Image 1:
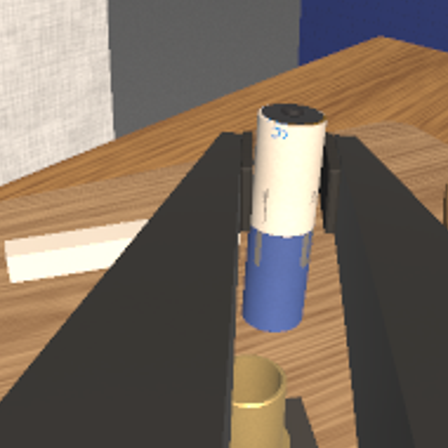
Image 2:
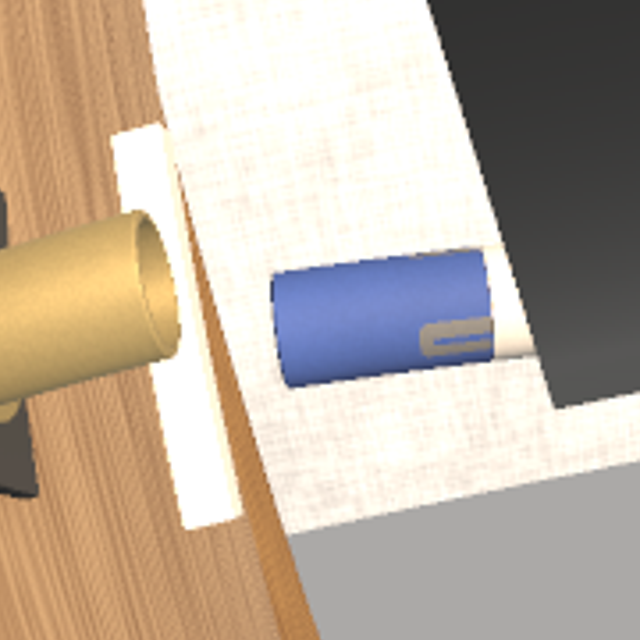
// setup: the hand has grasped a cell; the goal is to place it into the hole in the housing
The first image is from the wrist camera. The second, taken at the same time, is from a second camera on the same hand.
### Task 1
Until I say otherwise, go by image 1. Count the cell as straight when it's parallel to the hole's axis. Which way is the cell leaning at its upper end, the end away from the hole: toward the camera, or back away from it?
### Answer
Back away from it
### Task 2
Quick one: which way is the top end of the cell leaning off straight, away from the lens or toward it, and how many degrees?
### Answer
Away from the lens, 4°
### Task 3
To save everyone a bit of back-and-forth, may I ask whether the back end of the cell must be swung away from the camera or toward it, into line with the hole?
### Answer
Toward
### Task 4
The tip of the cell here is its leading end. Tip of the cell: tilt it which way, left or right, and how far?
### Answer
3° to the right
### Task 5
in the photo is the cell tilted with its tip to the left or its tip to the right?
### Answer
left
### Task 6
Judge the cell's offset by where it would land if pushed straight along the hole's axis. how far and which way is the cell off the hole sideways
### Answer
4.8 mm right
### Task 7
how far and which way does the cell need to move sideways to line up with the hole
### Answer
4.8 mm left
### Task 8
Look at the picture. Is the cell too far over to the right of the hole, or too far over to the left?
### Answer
right
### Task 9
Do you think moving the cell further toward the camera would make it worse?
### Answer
No
